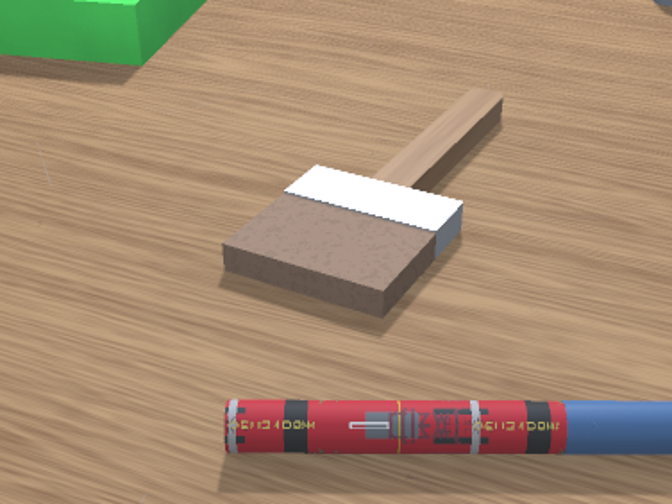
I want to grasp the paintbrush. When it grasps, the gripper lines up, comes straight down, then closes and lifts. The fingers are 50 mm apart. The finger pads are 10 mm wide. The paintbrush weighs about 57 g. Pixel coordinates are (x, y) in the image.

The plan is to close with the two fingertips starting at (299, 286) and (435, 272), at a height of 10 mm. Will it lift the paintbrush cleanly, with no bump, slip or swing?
No.
